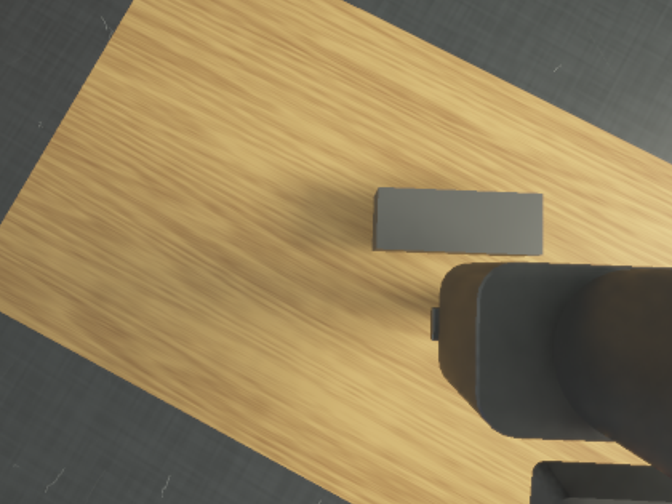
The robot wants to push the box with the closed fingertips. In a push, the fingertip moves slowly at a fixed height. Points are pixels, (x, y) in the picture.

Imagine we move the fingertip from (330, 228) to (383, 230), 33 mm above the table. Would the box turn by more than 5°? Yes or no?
No
